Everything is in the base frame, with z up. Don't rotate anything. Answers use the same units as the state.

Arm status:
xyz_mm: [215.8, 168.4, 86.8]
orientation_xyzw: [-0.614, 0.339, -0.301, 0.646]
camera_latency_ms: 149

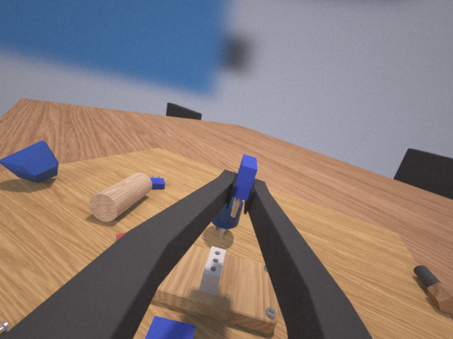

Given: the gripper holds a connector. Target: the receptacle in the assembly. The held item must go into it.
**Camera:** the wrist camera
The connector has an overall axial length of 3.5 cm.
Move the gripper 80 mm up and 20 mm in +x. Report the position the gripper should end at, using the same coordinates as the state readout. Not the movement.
[235.8, 168.4, 166.8]

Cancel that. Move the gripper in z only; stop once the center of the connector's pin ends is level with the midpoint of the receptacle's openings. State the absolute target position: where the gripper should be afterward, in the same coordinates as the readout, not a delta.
[215.8, 168.4, 43.3]
